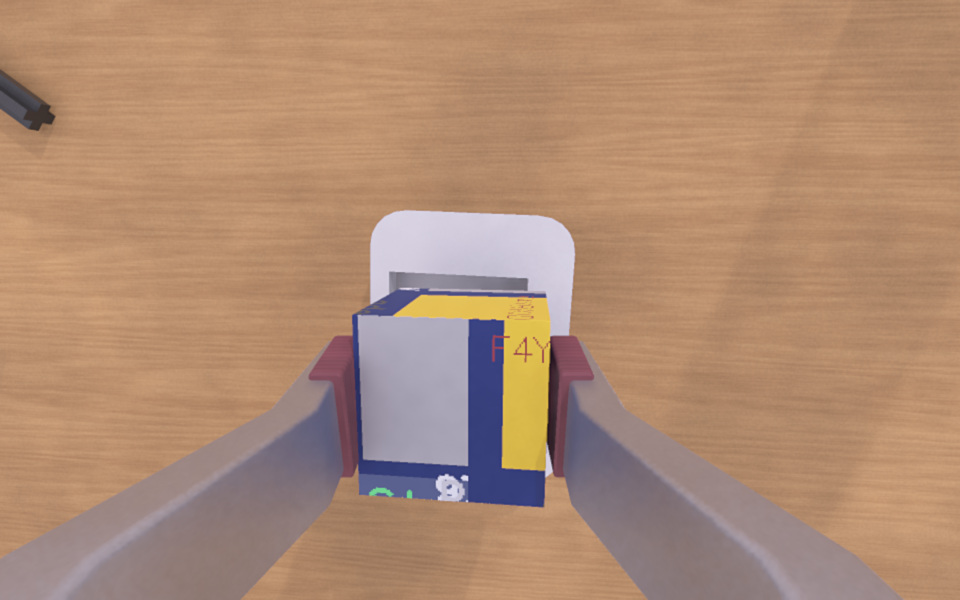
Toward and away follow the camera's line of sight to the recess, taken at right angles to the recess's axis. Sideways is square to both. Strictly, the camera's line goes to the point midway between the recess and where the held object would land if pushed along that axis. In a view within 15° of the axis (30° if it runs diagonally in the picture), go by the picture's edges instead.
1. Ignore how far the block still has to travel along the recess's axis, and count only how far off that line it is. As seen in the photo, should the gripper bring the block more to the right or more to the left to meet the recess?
It should bring it more to the left.
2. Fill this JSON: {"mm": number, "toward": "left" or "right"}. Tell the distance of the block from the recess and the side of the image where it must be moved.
{"mm": 6.2, "toward": "left"}
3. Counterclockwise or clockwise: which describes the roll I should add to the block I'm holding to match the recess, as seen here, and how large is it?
Clockwise, 2°.
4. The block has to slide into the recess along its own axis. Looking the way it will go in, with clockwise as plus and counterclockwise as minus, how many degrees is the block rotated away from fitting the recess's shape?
-2°
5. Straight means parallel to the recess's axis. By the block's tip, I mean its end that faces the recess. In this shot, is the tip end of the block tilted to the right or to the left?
It's tilted to the right.
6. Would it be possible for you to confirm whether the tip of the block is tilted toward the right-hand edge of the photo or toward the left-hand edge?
It is tilted toward the right-hand edge.
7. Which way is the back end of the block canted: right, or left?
It's canted left.
